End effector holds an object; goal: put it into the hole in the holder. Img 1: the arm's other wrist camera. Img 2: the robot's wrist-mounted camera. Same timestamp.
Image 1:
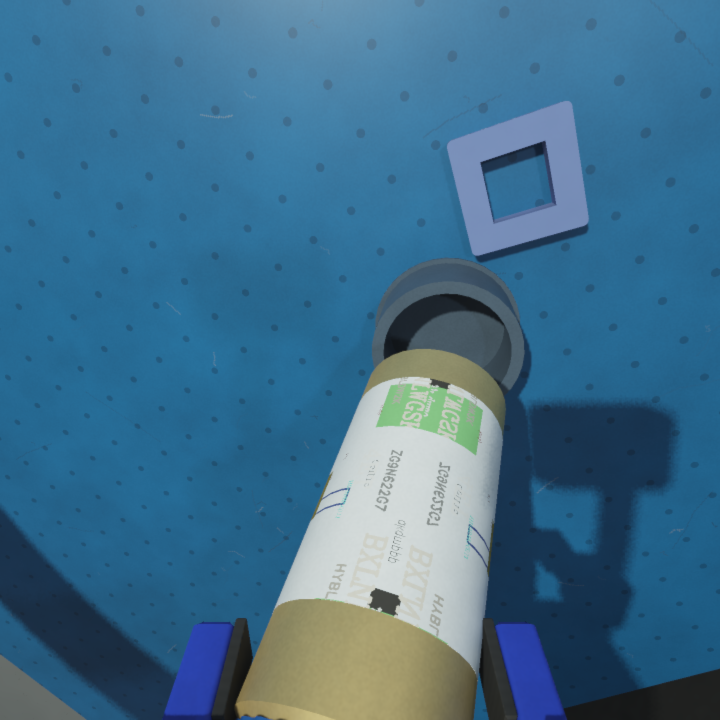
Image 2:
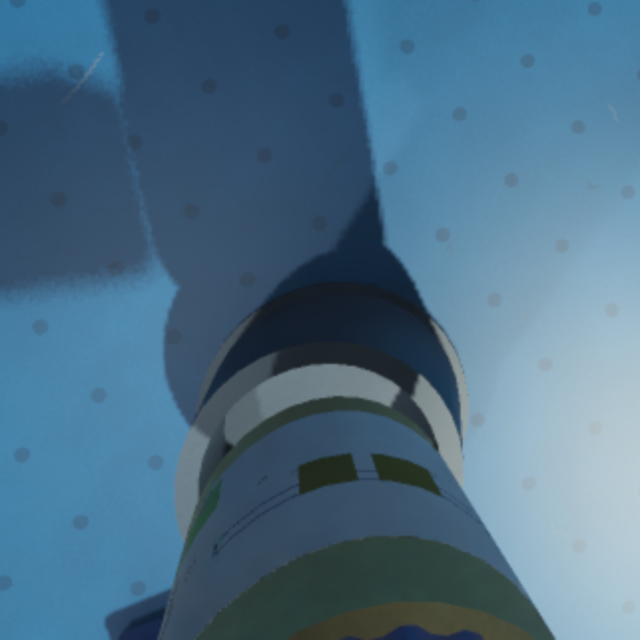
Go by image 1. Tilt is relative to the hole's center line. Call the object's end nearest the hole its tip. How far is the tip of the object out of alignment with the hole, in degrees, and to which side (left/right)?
9 degrees, right
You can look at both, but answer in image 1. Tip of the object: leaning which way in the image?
Right
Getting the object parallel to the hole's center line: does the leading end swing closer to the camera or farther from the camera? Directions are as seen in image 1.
Farther
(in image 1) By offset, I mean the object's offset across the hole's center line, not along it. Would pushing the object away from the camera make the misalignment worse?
Yes
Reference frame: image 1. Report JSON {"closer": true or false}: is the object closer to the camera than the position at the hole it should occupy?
{"closer": false}
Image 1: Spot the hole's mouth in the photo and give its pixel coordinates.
[446, 354]
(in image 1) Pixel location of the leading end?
[435, 399]
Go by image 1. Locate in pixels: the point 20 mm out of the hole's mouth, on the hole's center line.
[446, 377]
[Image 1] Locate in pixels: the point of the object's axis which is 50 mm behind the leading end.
[402, 525]
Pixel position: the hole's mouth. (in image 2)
[321, 482]
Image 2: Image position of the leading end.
[325, 538]
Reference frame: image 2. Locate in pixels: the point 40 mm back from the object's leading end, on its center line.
[337, 628]
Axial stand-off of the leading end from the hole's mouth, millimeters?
27.0 mm
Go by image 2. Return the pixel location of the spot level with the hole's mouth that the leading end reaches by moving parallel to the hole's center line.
[339, 456]
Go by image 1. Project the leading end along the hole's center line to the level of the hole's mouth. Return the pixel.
[436, 365]
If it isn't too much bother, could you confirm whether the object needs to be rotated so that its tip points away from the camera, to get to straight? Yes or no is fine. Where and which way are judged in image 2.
No
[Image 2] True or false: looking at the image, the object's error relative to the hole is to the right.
True
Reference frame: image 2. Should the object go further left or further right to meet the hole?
left
